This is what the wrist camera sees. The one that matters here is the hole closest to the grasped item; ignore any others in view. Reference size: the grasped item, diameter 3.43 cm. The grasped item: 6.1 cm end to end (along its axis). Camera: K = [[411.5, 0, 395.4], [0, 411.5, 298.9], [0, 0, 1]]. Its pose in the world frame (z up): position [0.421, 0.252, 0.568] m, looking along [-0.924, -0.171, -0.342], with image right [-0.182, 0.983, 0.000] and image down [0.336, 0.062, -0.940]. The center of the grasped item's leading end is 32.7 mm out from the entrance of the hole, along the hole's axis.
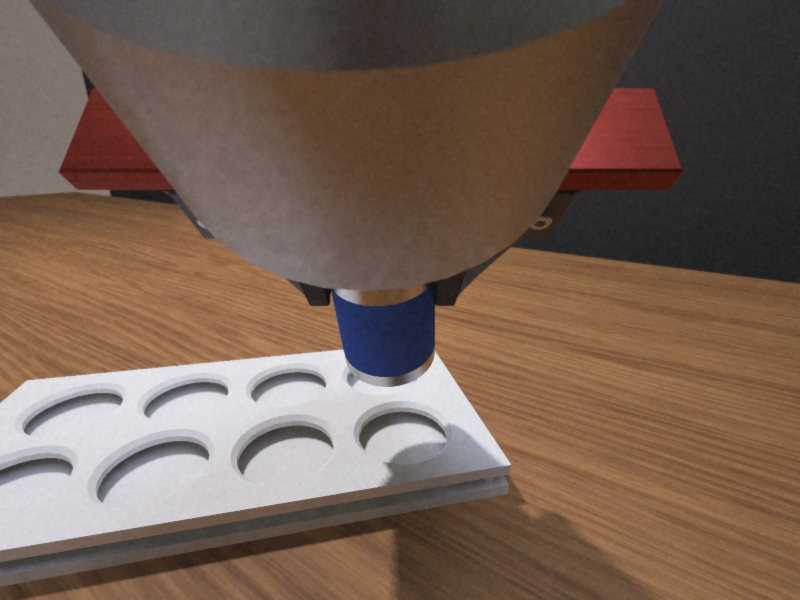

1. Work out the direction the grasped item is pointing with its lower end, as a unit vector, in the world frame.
[-0.33, 0.00, -0.94]

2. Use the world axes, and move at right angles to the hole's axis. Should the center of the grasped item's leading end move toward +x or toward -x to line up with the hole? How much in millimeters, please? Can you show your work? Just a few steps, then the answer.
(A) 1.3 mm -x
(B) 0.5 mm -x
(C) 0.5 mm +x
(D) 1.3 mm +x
Move to the right ≈ 5.0 mm, along [-0.18, 0.98, 0.00]
Move away from the viewer ≈ -2.2 mm, along [-0.98, -0.18, 0.00]
x: 5.0 × -0.18 + -2.2 × -0.98 = 1.3 mm
So: D

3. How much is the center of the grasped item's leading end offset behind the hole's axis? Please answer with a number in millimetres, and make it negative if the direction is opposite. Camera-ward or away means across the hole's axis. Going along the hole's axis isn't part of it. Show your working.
Lower end at (390, 355), hole at (402, 429)
Gap along the axis ≈ 32.7 mm
Pushed straight in, it lands at (390, 425)
Its miss has a component of 3.4 px away from the viewer
Scale that way ≈ 1.54 px/mm
Offset = 3.4 / 1.54 = 2.2 mm
So: 2.2

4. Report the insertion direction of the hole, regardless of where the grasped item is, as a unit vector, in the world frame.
[0.00, 0.00, -1.00]

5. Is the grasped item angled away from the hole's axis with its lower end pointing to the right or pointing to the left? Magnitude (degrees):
4° right

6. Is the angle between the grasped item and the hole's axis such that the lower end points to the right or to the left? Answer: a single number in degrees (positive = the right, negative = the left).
4

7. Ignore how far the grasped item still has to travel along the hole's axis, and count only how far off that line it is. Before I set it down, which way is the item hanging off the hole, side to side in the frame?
Left

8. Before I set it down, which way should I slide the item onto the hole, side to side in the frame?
Right

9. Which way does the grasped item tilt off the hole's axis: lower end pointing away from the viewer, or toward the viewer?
Away

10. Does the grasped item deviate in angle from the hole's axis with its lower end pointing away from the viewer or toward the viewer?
Away

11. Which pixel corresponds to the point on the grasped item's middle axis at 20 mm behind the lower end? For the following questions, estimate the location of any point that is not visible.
(386, 316)

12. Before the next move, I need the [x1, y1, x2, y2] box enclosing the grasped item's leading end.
[351, 328, 429, 385]

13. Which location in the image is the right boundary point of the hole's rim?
(446, 429)

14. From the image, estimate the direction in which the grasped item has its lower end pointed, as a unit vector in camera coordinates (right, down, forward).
[0.06, 0.77, 0.63]

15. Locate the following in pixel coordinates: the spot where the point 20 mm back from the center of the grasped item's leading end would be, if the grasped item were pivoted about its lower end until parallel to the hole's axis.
(390, 306)

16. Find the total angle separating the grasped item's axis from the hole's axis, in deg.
20
